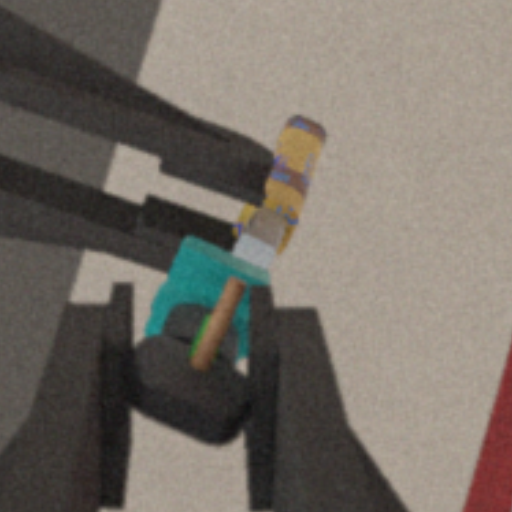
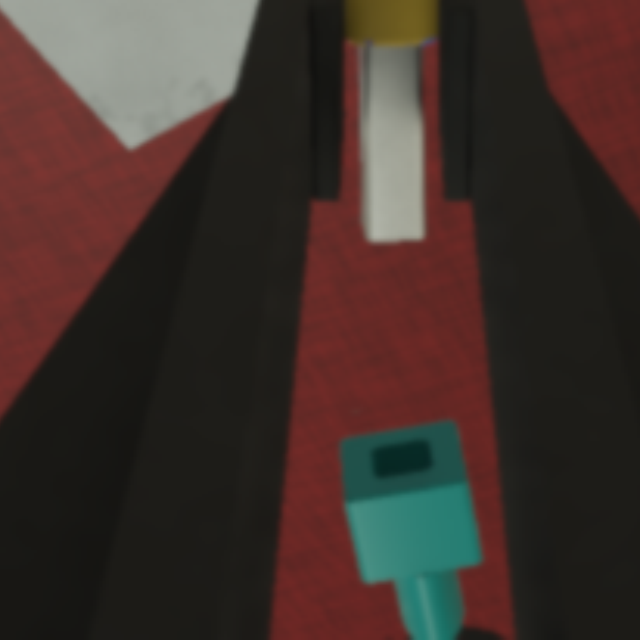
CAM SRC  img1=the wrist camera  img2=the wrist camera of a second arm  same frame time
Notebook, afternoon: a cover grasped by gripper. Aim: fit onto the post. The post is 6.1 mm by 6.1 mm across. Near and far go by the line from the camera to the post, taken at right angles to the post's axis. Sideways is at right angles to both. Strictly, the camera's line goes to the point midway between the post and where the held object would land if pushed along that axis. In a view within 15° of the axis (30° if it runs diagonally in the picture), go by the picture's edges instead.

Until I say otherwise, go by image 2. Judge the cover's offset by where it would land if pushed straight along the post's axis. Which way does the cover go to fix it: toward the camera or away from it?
Away from the camera, 3.2 mm.

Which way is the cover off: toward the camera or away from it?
Toward the camera, 3.2 mm.

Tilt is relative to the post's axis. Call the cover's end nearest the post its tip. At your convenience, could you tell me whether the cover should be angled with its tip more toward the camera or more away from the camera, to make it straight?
Away

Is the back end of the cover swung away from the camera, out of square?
Yes

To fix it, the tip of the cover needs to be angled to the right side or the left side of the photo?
It needs to be angled to the right side.
